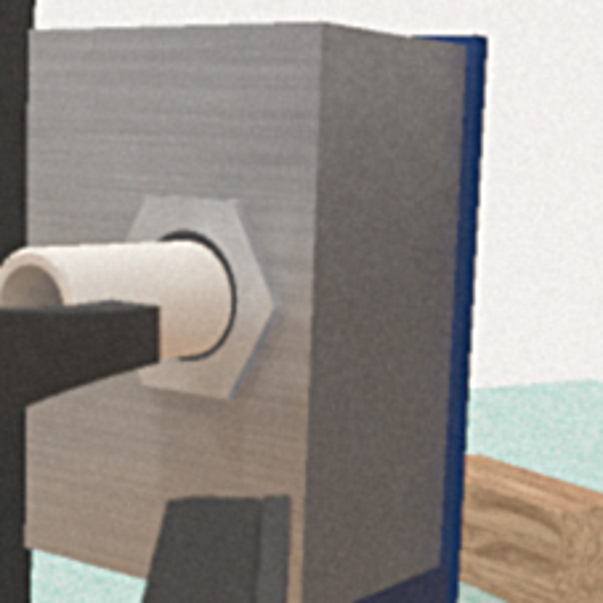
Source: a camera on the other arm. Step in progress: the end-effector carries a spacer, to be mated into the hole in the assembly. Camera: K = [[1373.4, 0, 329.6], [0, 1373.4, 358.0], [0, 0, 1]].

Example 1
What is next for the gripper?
It's lined up and straight, so guide it straight in.
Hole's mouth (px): [185, 296]
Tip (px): [187, 298]
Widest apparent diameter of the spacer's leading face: 113 px
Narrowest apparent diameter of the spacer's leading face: 84 px
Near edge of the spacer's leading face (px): [230, 294]
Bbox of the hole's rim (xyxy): [137, 230, 236, 361]
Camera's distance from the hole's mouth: 21.2 cm
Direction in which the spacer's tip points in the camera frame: [0.58, -0.10, 0.81]
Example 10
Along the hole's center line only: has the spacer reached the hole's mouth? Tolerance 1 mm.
Yes
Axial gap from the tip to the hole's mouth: 0.2 mm
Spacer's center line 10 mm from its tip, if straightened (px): [142, 302]
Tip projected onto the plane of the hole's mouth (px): [188, 298]
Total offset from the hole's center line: 0.6 mm
